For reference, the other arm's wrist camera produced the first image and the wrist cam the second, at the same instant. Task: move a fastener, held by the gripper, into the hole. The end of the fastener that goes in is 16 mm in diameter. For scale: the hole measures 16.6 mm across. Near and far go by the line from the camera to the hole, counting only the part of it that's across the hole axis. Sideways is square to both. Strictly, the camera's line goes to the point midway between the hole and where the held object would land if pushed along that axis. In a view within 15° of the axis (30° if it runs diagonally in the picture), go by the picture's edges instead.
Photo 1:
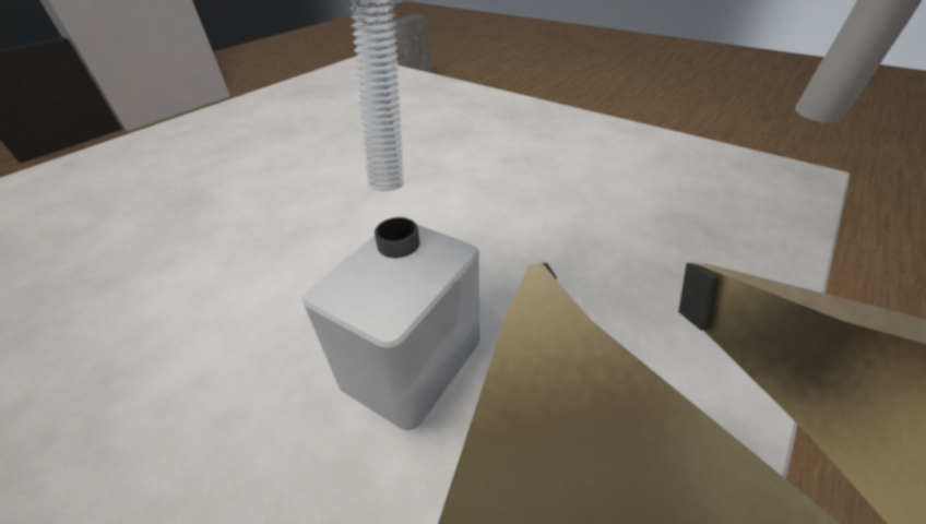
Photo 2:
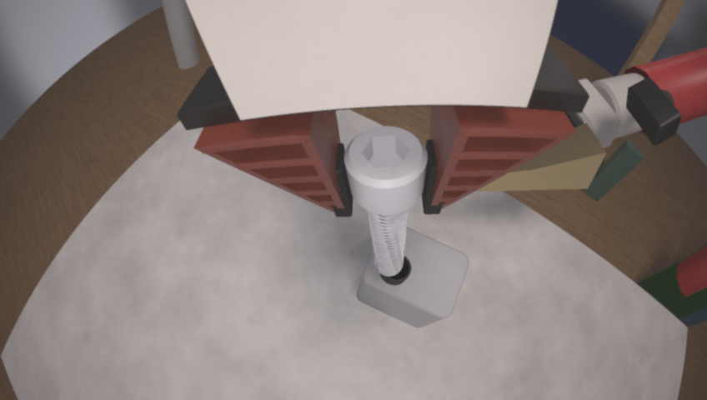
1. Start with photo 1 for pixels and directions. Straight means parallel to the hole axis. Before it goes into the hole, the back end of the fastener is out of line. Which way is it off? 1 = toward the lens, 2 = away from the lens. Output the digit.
2
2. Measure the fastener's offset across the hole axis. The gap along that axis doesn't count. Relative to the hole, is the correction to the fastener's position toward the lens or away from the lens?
Toward the lens
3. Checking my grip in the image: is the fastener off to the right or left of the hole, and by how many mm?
Left, 0.9 mm
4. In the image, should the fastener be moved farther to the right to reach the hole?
Yes
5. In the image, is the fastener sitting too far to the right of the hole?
No
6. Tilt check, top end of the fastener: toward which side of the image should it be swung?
Left
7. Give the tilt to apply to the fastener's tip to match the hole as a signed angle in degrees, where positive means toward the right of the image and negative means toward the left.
+5.6°
